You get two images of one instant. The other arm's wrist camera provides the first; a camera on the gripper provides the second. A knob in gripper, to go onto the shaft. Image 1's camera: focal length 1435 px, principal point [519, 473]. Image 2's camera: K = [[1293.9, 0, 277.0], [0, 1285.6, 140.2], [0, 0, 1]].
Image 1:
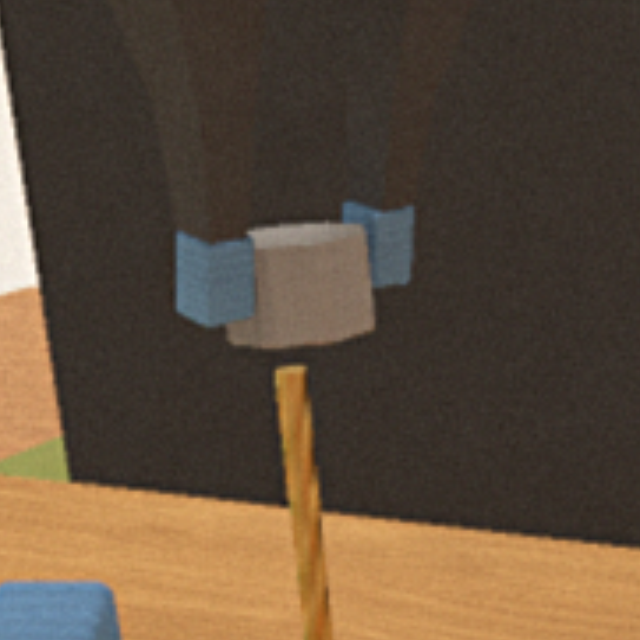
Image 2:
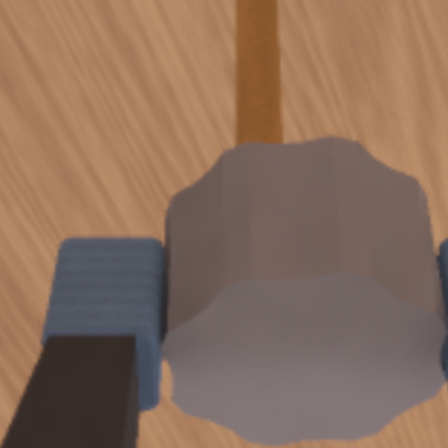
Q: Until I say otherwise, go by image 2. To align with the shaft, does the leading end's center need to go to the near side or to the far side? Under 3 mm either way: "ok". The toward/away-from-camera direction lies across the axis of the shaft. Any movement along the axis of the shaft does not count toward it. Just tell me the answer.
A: far side
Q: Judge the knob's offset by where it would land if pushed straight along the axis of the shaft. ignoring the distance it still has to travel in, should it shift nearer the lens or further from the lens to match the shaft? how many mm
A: further from the lens, 10 mm
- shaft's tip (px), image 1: [290, 370]
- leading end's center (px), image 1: [302, 330]
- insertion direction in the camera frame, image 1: [0.05, 0.95, 0.31]
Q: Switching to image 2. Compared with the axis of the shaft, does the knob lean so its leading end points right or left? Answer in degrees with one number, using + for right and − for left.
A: -1
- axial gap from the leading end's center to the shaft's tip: 10 mm
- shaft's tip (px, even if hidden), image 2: [260, 226]
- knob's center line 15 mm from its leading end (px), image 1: [293, 250]
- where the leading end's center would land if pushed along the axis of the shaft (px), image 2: [295, 164]
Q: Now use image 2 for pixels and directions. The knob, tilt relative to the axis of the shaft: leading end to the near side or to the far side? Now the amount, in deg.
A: near side, 1 degree
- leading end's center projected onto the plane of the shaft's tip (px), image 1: [307, 381]
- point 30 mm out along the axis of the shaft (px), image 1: [274, 214]
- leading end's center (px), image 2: [298, 228]
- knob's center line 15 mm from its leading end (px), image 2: [304, 342]
